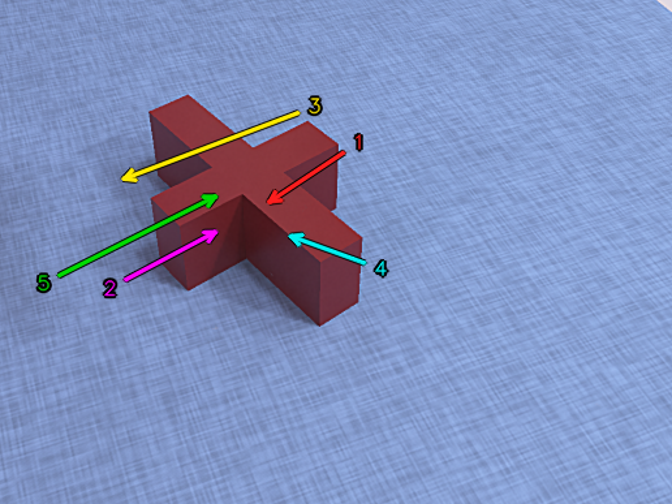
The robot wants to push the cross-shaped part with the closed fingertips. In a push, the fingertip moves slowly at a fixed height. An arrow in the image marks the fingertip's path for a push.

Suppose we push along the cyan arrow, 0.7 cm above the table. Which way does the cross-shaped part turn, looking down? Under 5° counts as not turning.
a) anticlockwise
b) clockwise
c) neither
b
